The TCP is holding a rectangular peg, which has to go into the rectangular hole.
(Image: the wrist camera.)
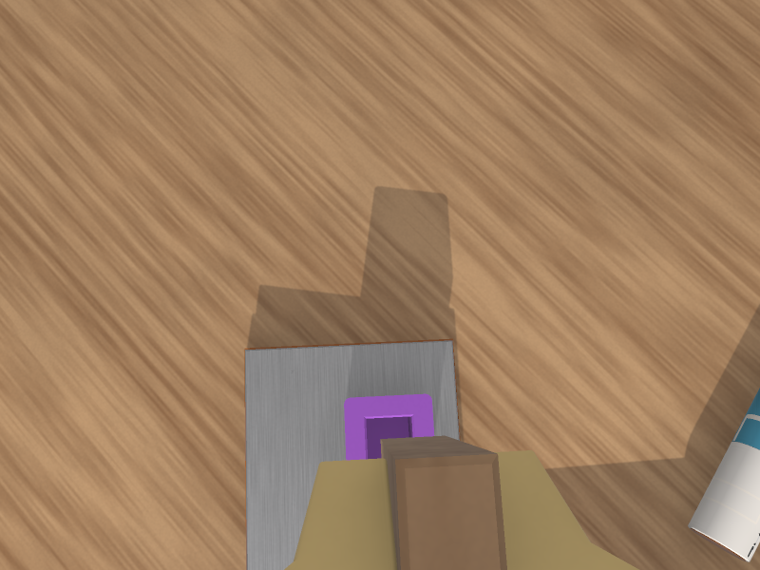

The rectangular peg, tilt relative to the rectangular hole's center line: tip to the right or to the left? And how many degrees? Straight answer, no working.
0°
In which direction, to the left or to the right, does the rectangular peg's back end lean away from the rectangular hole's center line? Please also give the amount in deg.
0°
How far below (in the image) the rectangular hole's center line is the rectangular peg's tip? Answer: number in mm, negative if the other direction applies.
1
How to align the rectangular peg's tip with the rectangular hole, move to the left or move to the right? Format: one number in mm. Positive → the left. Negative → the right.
0
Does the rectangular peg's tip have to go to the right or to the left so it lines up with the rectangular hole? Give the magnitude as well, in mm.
0 mm
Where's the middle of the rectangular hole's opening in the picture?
(390, 450)
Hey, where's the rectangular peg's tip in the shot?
(415, 487)
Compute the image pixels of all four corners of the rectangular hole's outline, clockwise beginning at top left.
(366, 418), (411, 416), (415, 483), (369, 486)
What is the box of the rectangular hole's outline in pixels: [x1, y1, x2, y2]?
[366, 416, 415, 486]
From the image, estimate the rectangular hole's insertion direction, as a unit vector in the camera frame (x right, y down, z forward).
[-0.04, 0.19, 0.98]
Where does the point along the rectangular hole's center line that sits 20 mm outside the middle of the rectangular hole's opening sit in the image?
(396, 458)
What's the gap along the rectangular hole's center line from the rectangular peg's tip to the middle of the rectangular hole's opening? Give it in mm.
Can't tell exactly from nearly end-on: roughly 54 to 69 mm. A side view would settle it.
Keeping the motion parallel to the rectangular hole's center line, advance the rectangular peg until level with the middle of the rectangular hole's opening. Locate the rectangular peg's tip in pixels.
(390, 453)
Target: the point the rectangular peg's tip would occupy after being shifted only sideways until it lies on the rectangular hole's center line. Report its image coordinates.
(415, 482)
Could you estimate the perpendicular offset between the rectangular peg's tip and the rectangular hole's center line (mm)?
1
